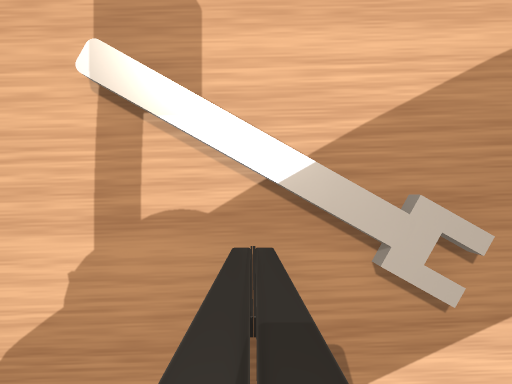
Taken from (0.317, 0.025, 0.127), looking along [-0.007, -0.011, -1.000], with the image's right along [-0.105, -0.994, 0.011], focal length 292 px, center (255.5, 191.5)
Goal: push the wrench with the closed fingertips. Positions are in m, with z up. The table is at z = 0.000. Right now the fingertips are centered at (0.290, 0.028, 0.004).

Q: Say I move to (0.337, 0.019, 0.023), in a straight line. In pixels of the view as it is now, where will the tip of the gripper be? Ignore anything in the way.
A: (264, 132)

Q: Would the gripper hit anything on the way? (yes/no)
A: no
